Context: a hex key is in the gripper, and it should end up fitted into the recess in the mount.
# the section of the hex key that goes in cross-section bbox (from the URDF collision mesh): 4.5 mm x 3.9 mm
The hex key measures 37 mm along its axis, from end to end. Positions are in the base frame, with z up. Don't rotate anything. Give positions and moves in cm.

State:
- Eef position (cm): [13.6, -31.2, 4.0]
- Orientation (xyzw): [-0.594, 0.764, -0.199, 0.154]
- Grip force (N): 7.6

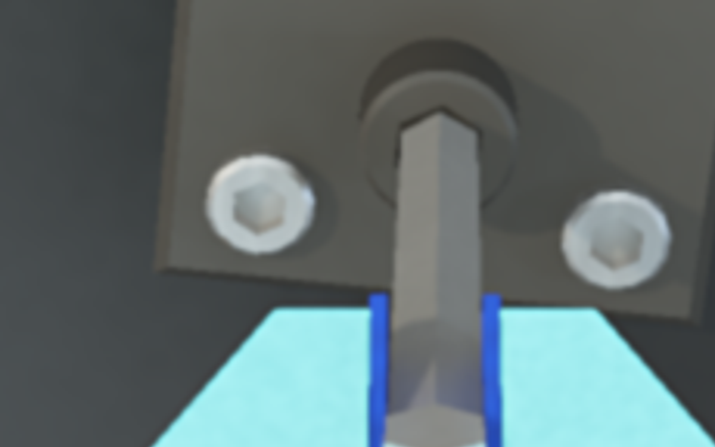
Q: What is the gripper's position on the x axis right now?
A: 13.6
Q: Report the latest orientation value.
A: [-0.594, 0.764, -0.199, 0.154]
